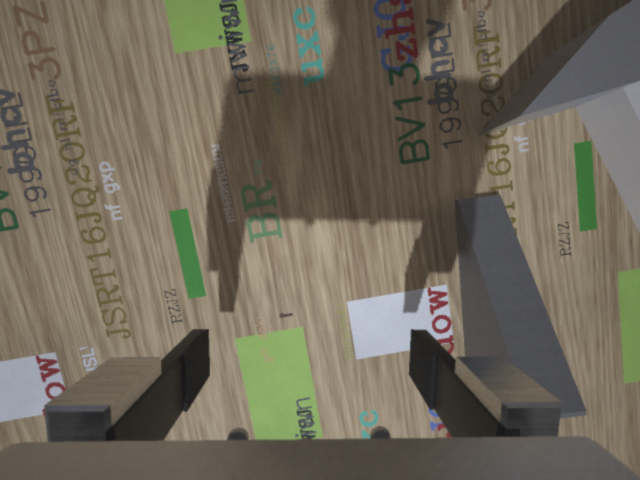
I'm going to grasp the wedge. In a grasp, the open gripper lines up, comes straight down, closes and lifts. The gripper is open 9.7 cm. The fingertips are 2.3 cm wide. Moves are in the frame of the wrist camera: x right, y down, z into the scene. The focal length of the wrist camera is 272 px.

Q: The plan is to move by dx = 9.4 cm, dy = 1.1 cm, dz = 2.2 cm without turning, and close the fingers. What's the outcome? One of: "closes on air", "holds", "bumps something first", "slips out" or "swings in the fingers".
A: holds

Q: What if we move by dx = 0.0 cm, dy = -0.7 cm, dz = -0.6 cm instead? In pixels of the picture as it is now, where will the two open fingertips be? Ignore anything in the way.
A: (204, 342) and (413, 342)
